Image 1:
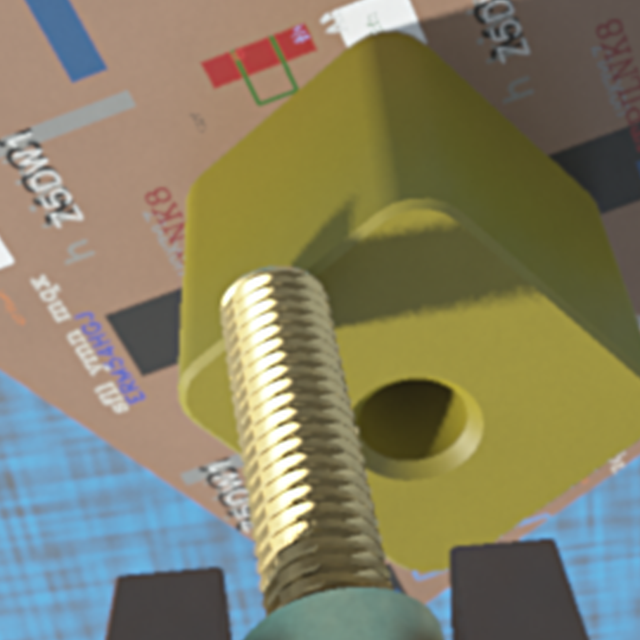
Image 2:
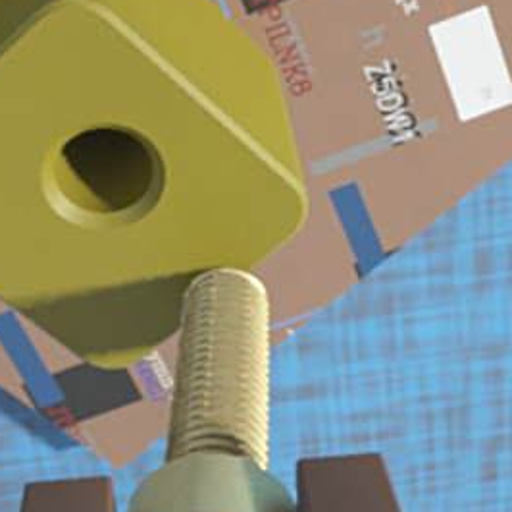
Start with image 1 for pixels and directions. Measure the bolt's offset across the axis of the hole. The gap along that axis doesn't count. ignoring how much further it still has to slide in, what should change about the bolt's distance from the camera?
make it farther
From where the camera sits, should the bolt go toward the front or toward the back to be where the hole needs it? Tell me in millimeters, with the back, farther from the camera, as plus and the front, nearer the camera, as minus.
+21.5 mm
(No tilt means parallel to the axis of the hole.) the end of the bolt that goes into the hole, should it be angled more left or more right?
right
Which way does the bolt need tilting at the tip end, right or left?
Right
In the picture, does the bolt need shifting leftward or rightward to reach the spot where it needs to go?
It needs shifting rightward.
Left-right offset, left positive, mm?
14.5 mm
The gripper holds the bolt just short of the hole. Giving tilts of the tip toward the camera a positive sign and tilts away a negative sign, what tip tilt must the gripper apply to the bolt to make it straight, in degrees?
-6°
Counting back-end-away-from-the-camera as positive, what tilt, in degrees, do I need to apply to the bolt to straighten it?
-6 degrees
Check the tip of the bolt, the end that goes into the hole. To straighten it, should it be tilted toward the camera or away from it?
Away from it
